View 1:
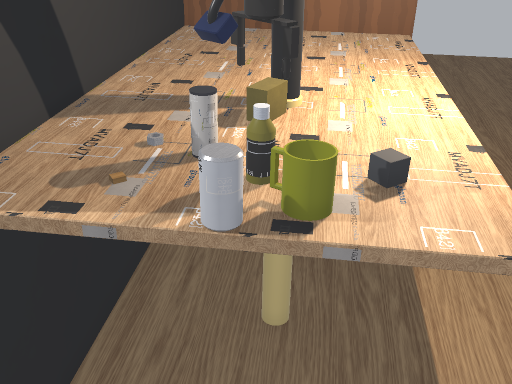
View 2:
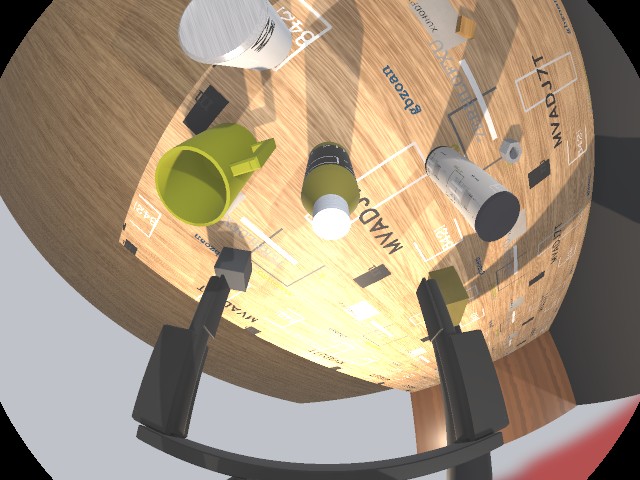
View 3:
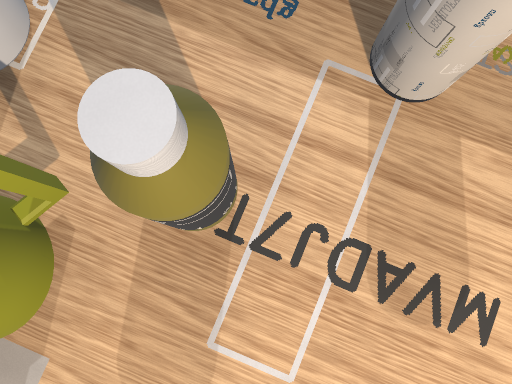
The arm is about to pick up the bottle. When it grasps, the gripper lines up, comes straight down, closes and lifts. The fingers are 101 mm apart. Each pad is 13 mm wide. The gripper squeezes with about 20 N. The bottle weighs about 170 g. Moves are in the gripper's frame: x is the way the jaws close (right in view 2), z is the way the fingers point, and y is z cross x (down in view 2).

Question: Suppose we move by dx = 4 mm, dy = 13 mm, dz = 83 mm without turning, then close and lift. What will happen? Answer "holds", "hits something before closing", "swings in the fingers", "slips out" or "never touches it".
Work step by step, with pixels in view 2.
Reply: Open fingertips: (268, 216) and (389, 217)
Their height above the table: 117 mm
Way in: clear.
The fingers overlap it by 22 mm from their tips.
Width at the pads: 27 mm
Once gripped, the pads press on it about 5° from head-on.
Weight: about 170 g
Center of mass: (329, 179), 7 mm horizontally from the middle of where it's gripped
The pads can hold that.
Answer: holds

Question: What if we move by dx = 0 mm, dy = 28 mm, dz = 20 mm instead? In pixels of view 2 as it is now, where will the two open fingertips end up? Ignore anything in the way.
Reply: (247, 286) and (398, 288)

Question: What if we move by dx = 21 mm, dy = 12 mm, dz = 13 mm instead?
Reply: (272, 280) and (436, 280)

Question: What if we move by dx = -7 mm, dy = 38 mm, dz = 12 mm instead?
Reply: (239, 303) and (387, 307)

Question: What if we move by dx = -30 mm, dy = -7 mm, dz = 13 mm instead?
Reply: (186, 254) and (362, 259)
